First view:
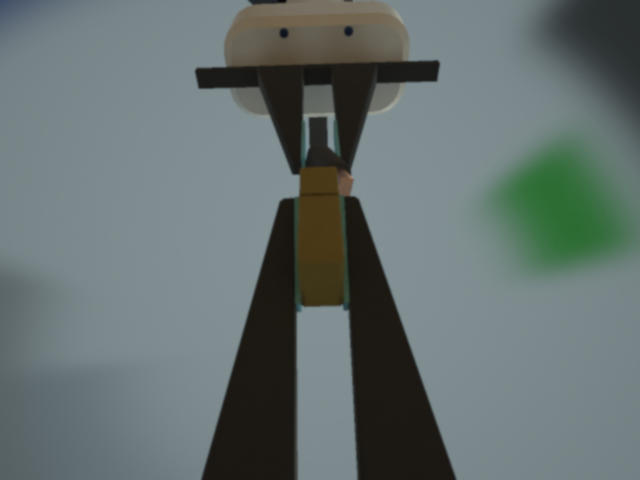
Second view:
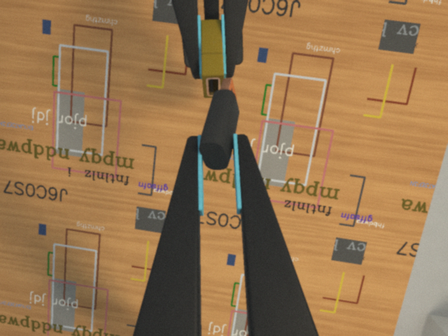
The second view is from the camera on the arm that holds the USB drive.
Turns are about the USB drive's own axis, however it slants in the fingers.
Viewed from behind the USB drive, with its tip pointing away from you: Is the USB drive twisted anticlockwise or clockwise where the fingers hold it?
anticlockwise
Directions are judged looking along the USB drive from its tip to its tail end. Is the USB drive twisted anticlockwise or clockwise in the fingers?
clockwise
